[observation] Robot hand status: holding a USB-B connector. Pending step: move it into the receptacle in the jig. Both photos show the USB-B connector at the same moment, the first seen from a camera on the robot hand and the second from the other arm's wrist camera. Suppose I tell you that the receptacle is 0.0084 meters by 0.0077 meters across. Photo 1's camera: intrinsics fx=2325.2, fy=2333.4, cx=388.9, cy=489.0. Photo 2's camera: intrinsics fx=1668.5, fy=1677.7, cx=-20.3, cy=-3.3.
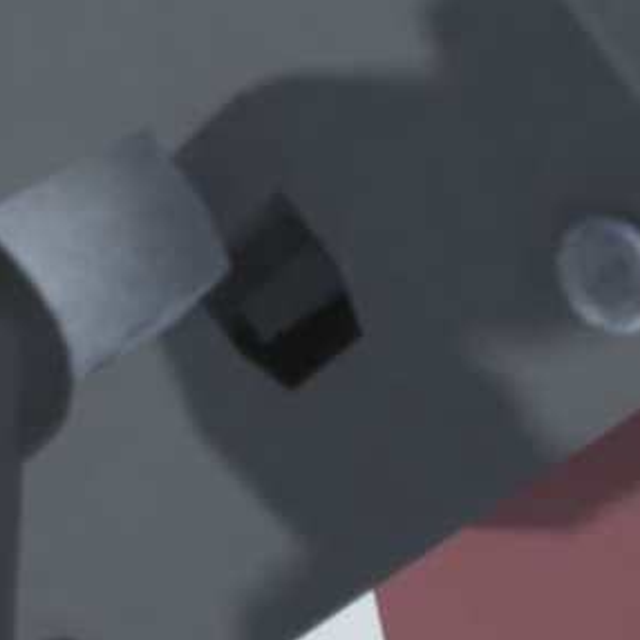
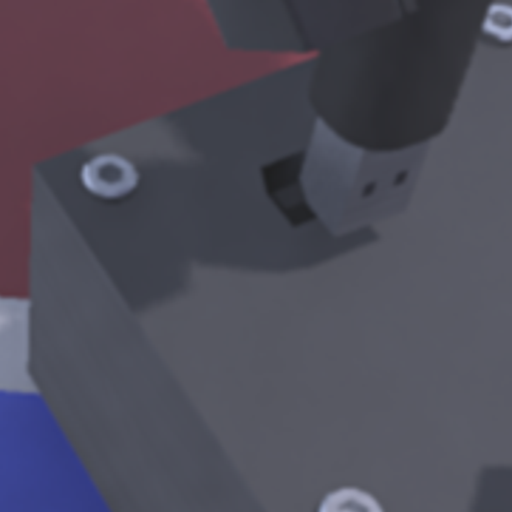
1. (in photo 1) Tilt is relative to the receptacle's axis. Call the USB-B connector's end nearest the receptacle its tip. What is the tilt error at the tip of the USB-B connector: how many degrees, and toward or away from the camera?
5° toward the camera
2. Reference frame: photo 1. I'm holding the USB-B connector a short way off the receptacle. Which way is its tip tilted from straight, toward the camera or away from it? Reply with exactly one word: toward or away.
toward
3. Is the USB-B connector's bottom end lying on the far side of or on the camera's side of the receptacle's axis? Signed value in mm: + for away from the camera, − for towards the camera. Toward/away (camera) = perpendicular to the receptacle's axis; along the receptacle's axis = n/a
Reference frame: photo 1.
0.7
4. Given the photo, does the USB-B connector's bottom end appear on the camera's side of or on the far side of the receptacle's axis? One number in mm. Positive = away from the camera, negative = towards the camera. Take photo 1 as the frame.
0.7
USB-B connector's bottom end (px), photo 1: (156, 231)
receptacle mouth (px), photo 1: (278, 299)
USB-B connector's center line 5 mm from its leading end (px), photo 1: (84, 273)
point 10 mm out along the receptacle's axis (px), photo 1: (151, 379)
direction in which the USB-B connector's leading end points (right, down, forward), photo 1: [0.59, -0.45, 0.67]
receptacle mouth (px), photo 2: (307, 184)
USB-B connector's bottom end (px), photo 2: (346, 198)
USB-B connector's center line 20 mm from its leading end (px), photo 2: (399, 39)
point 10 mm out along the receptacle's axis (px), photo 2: (321, 113)
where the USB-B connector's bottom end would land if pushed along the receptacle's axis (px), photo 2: (340, 226)
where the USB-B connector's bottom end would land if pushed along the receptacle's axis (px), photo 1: (209, 202)
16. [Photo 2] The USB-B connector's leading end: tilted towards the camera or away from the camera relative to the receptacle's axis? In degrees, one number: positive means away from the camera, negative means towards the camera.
-4
